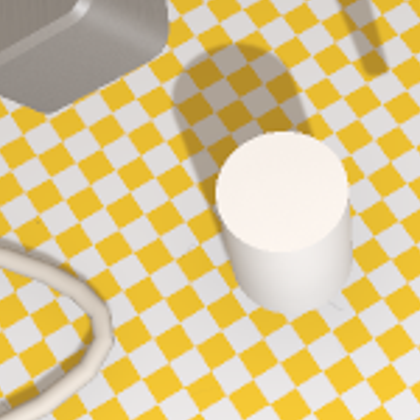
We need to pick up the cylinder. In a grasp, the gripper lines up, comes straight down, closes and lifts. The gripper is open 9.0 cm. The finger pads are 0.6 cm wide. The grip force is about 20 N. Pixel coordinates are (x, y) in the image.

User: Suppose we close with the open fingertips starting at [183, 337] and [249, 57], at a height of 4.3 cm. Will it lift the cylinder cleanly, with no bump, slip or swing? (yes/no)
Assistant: no
